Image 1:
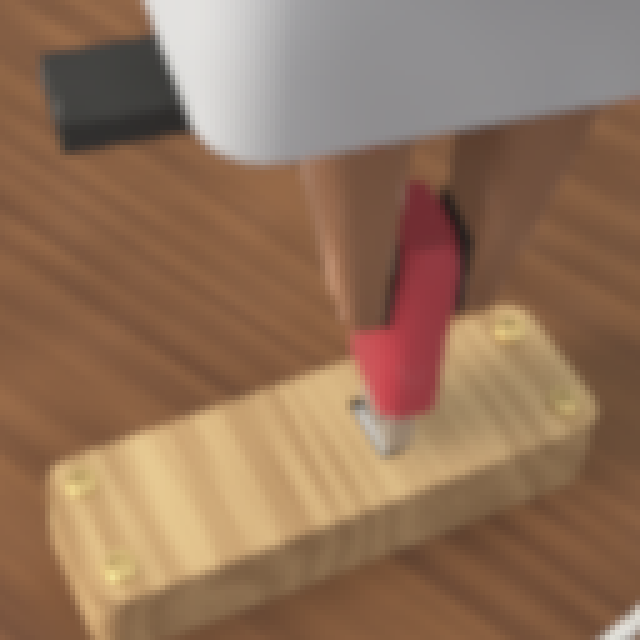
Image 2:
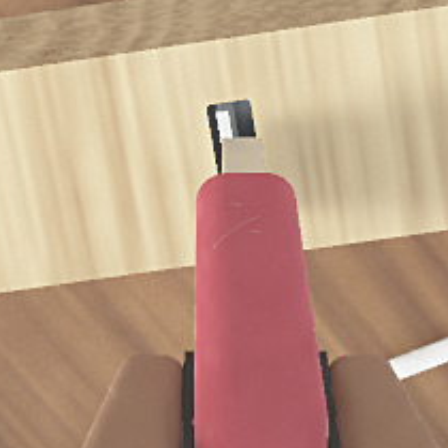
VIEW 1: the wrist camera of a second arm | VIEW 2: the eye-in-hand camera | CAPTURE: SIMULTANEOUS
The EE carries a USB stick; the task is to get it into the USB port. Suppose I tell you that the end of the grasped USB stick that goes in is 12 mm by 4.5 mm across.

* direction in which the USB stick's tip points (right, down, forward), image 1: [0.03, 0.73, 0.68]
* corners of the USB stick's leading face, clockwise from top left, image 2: (221, 136), (262, 136), (261, 233), (221, 233)
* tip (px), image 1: (386, 421)
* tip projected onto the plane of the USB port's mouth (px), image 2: (240, 167)
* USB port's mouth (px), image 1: (377, 425)
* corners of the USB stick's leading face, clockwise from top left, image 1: (361, 395), (386, 390), (411, 447), (385, 453)
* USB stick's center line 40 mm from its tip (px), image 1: (410, 260)

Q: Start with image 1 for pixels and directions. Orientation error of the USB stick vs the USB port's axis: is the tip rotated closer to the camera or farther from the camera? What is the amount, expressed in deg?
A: closer, 1°

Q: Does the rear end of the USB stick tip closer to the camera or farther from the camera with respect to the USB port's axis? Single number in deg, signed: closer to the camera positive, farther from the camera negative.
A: -1
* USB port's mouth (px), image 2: (236, 151)

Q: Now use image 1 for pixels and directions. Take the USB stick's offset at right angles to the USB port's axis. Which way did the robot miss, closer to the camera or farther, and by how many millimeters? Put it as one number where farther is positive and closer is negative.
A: -2 mm

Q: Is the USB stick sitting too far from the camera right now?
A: No
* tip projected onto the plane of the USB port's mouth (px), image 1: (384, 434)

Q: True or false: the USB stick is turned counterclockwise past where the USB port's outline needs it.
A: False

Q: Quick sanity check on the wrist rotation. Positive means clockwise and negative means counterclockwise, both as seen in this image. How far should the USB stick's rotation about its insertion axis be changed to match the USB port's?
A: -9°
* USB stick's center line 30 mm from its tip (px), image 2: (252, 362)
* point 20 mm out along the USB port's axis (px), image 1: (387, 352)
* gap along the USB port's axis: 4 mm
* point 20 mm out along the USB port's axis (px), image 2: (240, 253)
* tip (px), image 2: (241, 185)
